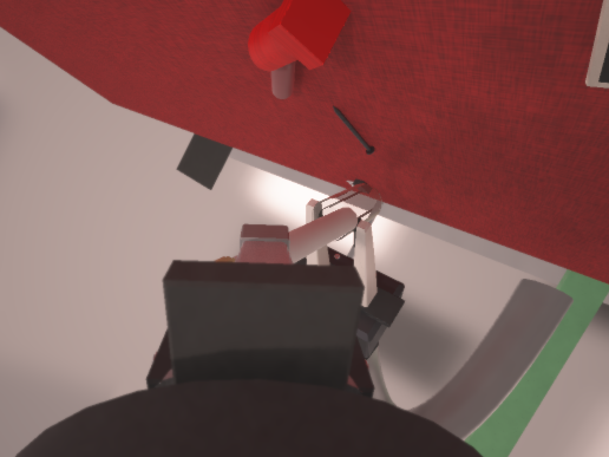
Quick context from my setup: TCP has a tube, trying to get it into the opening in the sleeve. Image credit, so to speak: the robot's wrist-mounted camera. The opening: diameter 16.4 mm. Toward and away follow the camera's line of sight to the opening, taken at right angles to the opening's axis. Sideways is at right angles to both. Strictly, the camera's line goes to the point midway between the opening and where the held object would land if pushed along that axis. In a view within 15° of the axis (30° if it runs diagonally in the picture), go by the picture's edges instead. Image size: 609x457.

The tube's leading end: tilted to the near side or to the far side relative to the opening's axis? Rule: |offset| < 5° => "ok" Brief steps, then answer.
If it were straight, the tube would be seen about 29° from end-on
It's seen about 30° from end-on
Its back end leans 30 - 29 = 1° to the far side, so its leading end points to the near side
So: ok

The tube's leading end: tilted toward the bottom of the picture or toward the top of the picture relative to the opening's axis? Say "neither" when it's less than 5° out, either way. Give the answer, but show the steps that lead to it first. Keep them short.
Leading end at (347, 218)
50 mm back along its center line: (297, 244)
If it were straight, that would be at (300, 245)
The difference has a component of 2.8 px toward the top of the picture
At about 2.16 px/mm, that's 2.8 / 2.16 = 1.3 mm
Its back end leans asin(1.3 / 50) = 1° that way, so its leading end points toward the bottom of the picture
So: neither

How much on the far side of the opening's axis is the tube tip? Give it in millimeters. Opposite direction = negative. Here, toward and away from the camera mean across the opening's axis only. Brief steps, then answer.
Leading end at (347, 218), opening at (330, 220)
Gap along the axis ≈ 0.4 mm
Pushed straight in, it lands at (347, 218)
Its miss has a component of 15.5 px to the near side
Scale that way ≈ 1.57 px/mm
Offset = 15.5 / 1.57 = 9.9 mm
So: -9.9
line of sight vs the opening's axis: 31°
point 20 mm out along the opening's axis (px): (313, 229)
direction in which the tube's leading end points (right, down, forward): [0.63, -0.33, 0.70]
